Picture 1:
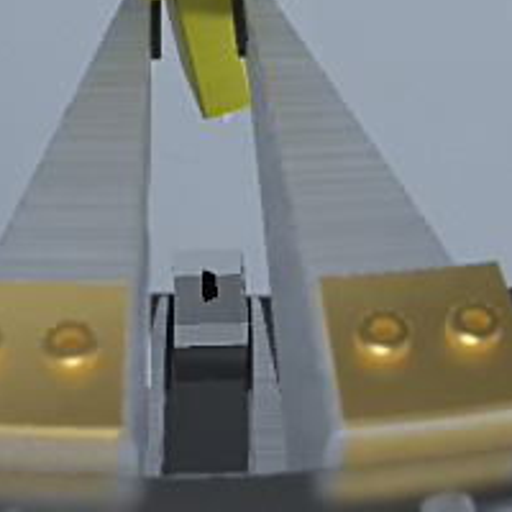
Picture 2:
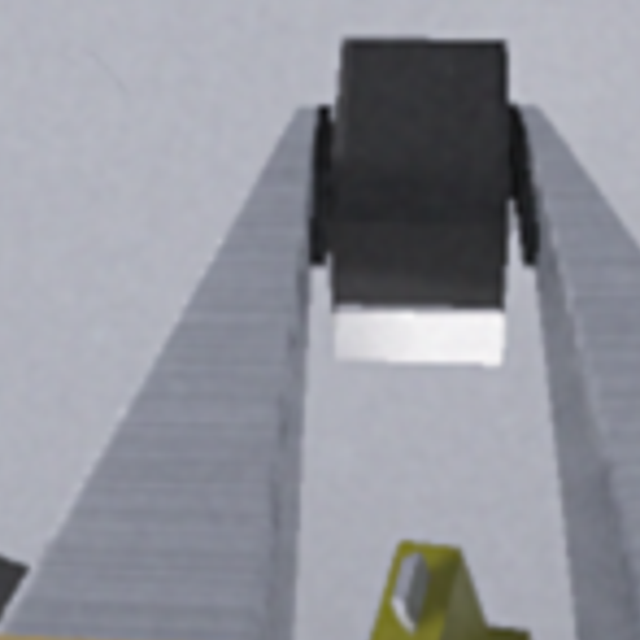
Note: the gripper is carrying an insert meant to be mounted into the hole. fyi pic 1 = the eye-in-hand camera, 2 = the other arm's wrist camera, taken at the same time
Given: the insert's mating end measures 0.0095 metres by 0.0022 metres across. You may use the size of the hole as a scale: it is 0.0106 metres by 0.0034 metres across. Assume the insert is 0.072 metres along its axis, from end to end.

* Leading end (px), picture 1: (222, 111)
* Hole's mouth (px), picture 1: (209, 285)
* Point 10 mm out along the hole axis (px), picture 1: (210, 257)
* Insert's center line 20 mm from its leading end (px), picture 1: (203, 28)
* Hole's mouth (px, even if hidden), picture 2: (420, 267)
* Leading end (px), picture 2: (404, 578)
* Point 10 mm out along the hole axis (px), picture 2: (420, 321)
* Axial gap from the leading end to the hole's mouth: 59.6 mm
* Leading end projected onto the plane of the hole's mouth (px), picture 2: (403, 328)
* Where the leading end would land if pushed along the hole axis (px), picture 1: (217, 310)

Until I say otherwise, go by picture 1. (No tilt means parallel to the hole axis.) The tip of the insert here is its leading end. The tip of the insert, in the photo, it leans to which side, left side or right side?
right

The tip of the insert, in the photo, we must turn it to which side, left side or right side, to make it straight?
left

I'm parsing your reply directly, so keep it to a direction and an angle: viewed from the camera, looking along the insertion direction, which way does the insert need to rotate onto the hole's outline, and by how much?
clockwise 12.1°

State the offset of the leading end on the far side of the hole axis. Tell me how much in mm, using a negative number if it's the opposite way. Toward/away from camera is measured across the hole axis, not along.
-8.0

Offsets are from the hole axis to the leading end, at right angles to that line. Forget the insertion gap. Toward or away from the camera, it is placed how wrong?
Too much toward the camera

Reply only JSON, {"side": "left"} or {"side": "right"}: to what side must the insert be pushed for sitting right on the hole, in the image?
{"side": "left"}

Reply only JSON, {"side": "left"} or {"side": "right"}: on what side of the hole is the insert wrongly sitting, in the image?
{"side": "right"}

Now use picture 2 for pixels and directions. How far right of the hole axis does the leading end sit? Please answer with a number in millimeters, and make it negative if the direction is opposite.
-1.8
